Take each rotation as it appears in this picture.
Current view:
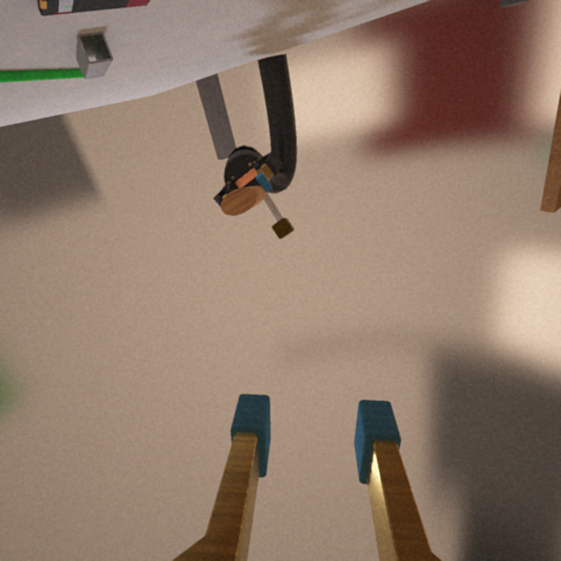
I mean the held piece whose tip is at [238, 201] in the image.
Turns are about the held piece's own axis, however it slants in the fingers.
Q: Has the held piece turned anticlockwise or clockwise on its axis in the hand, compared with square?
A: clockwise
